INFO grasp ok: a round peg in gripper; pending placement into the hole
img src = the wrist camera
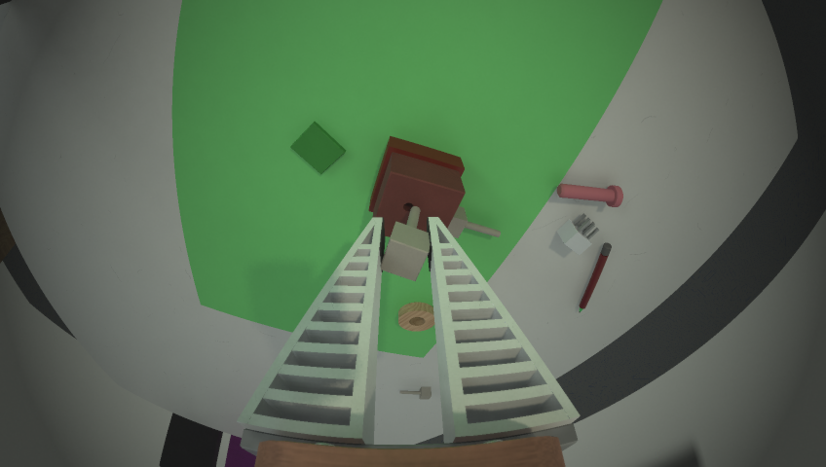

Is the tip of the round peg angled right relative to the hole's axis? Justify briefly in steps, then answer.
Tip at (415, 210)
30 mm back along its center line: (408, 238)
If it were straight, that would be at (417, 247)
The difference has a component of 8.4 px left
At about 2.12 px/mm, that's 8.4 / 2.12 = 4.0 mm
Its tail end leans asin(4.0 / 30) = 8° that way, so its tip points right
So: yes
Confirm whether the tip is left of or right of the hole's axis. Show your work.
Tip at (415, 210), hole at (408, 207)
Gap along the axis ≈ 3.3 mm
Pushed straight in, it lands at (415, 207)
Its miss has a component of 6.6 px right
Scale that way ≈ 1.78 px/mm
Offset = 6.6 / 1.78 = 3.7 mm
So: right
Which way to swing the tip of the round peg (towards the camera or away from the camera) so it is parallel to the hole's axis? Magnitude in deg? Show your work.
Tip at (415, 210)
30 mm back along its center line: (408, 238)
If it were straight, that would be at (417, 247)
The difference has a component of 8.0 px towards the camera
At about 1.58 px/mm, that's 8.0 / 1.58 = 5.1 mm
Its tail end leans asin(5.1 / 30) = 10° that way, so its tip points away from the camera
So: towards, 10°
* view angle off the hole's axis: 35°
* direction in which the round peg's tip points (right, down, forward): [0.11, -0.50, 0.86]
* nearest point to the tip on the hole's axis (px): (408, 210)
